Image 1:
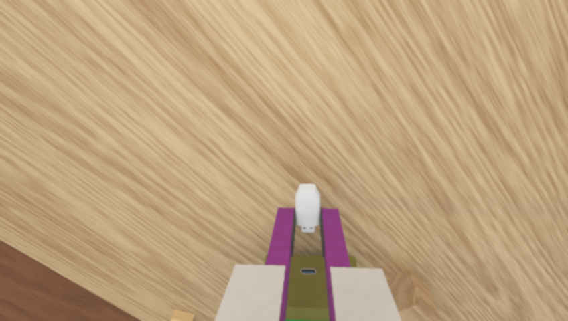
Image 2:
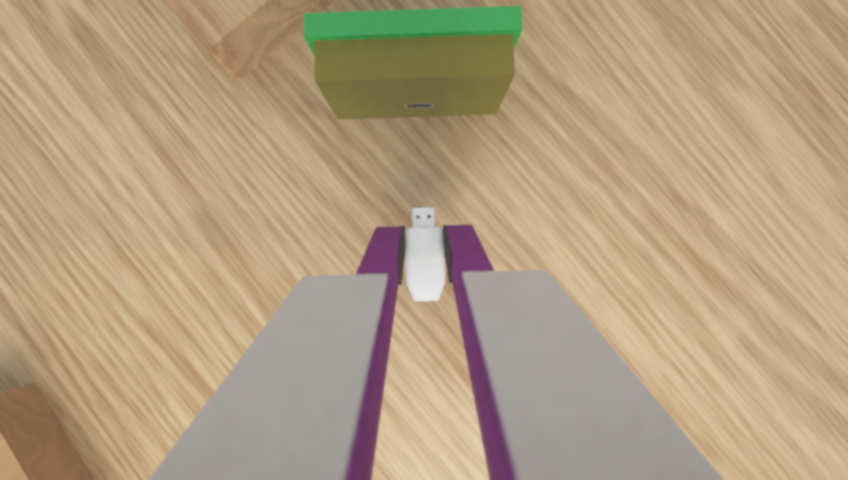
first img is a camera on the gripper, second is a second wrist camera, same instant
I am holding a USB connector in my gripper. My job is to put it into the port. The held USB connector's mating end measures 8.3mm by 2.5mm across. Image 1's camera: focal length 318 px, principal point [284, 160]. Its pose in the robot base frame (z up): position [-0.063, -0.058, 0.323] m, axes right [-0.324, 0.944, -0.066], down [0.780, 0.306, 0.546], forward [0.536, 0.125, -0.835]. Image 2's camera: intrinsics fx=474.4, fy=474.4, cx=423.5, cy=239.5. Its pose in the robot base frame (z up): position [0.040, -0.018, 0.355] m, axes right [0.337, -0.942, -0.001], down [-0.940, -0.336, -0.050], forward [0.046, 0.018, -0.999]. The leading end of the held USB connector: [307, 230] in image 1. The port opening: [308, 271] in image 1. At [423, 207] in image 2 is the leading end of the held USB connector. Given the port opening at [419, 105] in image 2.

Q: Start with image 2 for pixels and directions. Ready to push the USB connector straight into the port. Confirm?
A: Yes. It's lined up and straight, so slide it straight in.
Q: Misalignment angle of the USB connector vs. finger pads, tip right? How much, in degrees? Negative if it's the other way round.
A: -1
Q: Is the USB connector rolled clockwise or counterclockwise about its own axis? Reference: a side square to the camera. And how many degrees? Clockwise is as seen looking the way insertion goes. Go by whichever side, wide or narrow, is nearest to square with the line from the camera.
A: 0 degrees
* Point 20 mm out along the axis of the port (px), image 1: [308, 249]
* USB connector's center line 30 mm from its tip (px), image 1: [307, 188]
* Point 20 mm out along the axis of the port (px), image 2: [421, 164]
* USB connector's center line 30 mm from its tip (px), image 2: [426, 296]
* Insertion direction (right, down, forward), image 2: [-0.03, -1.00, 0.05]
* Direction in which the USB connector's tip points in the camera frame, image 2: [-0.03, -1.00, 0.05]
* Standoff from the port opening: 35 mm
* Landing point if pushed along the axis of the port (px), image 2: [419, 105]
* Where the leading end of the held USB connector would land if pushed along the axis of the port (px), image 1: [308, 271]
